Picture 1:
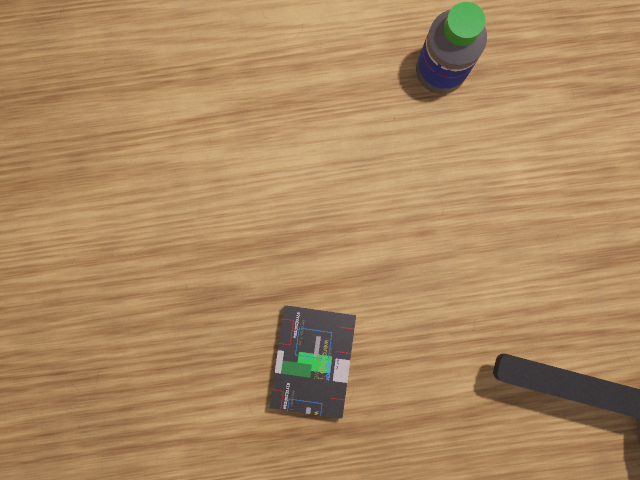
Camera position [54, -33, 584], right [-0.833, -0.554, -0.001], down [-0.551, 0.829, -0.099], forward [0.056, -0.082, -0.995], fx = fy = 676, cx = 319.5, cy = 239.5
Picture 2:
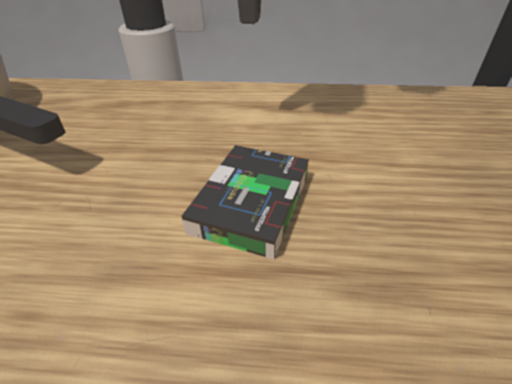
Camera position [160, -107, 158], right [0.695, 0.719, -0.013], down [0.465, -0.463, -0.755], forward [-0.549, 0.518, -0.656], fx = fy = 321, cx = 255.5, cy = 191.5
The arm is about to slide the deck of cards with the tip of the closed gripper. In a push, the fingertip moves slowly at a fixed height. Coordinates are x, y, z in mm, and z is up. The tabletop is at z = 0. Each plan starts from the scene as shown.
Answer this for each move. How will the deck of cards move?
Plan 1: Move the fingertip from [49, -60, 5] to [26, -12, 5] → It slides, and turns clockwise by about 15° (seen from above).
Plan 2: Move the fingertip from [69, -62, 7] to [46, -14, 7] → It slides along with almost no turn.
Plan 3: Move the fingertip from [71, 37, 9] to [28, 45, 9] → It slides, and turns counterclockwise by about 30° (seen from above).
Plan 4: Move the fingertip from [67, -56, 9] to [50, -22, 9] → It slides along with almost no turn.
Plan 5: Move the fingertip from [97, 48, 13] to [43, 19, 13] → It slides, and turns counterclockwise by about 10° (seen from above).
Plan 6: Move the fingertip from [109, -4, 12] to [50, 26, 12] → It slides, and turns counterclockwise by about 15° (seen from above).
